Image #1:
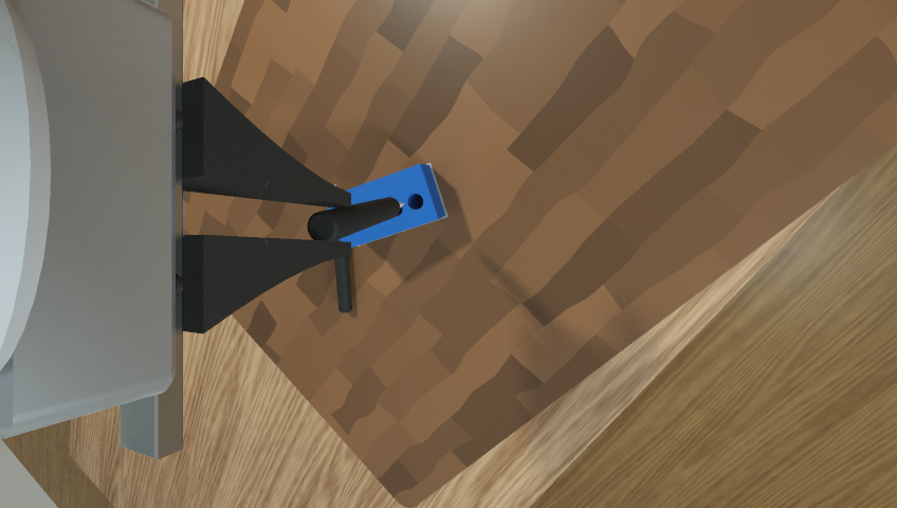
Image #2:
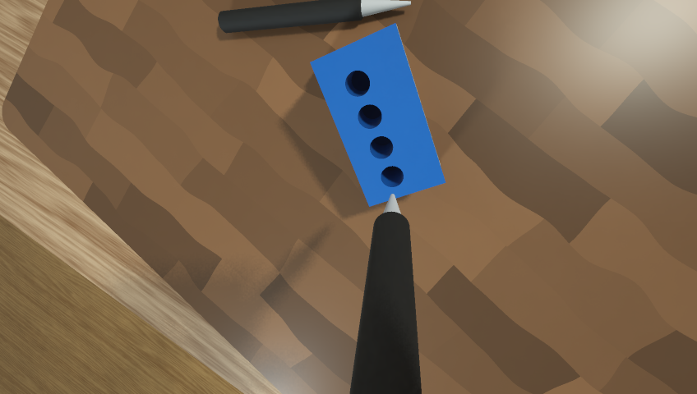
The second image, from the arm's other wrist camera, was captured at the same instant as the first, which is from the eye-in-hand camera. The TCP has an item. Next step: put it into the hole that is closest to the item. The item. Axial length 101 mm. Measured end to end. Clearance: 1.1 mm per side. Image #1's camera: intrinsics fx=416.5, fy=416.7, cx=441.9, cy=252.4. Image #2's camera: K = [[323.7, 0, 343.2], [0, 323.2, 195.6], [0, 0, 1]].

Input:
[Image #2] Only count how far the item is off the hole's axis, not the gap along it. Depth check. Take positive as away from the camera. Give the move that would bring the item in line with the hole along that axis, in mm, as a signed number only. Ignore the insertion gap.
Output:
+2
